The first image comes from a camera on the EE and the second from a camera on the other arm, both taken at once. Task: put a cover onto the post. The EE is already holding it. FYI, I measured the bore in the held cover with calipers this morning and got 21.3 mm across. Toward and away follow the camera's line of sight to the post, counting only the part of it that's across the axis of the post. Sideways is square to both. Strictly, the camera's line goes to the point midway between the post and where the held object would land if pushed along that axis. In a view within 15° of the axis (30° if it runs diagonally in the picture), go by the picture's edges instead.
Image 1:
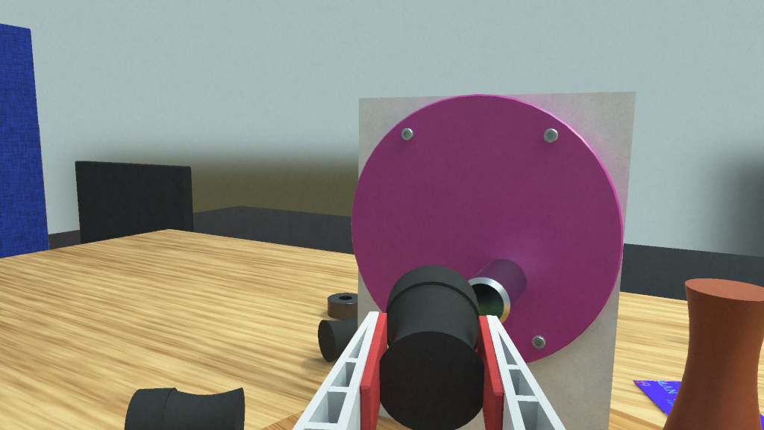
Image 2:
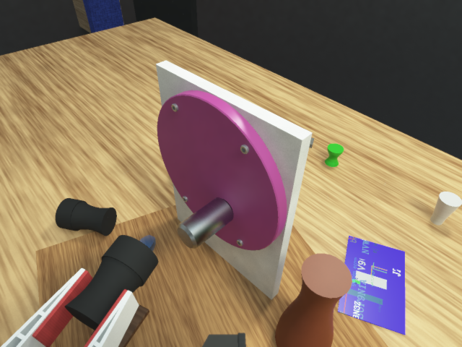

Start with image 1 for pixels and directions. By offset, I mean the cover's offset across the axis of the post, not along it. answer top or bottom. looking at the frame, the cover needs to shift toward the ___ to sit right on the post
bottom

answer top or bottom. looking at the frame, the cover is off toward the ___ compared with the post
top

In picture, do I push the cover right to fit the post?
Yes

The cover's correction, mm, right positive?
9.8 mm

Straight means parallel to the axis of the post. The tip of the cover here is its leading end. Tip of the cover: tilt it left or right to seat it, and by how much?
Right by 19°

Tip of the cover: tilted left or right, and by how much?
Left by 19°

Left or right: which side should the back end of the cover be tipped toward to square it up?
Left

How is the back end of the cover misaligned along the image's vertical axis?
Tilted down
